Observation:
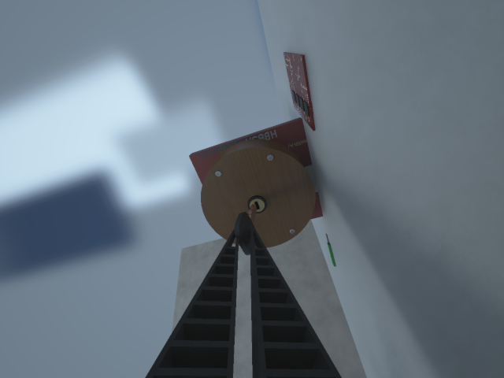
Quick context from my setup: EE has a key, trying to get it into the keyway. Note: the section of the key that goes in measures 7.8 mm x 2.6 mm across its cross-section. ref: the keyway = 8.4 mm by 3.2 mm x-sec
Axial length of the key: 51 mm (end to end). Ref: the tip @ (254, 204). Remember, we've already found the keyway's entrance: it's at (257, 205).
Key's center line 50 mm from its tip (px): (243, 245)
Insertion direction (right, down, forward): [0.03, -0.42, 0.91]
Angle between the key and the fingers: 12°
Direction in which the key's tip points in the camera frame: [0.16, -0.48, 0.86]
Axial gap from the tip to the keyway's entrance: 5.6 mm
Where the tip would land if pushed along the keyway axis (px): (254, 201)
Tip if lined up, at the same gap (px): (257, 208)
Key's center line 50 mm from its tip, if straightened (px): (252, 241)
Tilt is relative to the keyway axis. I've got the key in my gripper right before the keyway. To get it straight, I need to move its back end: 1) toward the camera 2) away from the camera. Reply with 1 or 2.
1
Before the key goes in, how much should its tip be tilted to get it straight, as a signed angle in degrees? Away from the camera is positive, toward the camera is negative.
+4°
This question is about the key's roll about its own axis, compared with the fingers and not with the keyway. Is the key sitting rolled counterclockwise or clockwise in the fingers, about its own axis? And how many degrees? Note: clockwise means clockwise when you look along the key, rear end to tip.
Can't tell exactly from this view: somewhere between 10° counterclockwise and 42° counterclockwise. A closer look or another angle would help.
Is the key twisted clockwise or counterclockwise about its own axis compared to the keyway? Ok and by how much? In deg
Unclear from this view: probably between 11° clockwise and 21° counterclockwise. A closer look or another angle would help.
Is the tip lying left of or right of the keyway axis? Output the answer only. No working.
Left
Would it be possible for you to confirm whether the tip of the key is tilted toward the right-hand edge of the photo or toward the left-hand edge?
It is tilted toward the right-hand edge.
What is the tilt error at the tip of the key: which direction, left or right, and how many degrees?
Right, 8°
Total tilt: 9°
